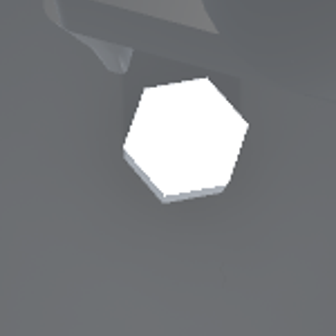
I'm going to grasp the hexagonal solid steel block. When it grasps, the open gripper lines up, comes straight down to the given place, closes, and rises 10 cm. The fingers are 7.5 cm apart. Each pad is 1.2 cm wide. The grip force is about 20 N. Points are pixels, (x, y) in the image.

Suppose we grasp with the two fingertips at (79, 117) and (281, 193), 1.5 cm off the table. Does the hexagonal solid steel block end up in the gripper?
Yes
